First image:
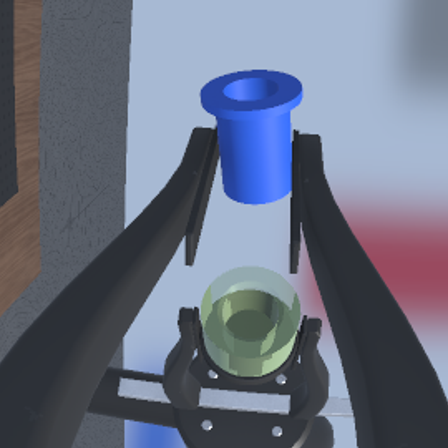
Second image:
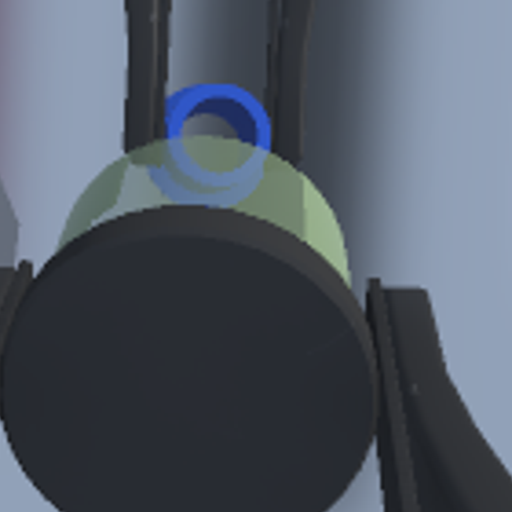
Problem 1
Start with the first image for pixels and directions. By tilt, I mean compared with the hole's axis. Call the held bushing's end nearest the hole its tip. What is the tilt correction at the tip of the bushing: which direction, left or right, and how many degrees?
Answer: Left, 6°

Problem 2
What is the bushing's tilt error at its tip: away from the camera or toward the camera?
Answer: The tip is off by 25° toward the camera.

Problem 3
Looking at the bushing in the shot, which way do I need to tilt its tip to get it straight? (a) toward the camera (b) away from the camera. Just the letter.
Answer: b

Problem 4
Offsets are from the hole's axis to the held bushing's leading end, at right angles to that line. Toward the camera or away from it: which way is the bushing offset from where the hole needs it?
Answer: Away

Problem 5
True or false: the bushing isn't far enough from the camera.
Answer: False
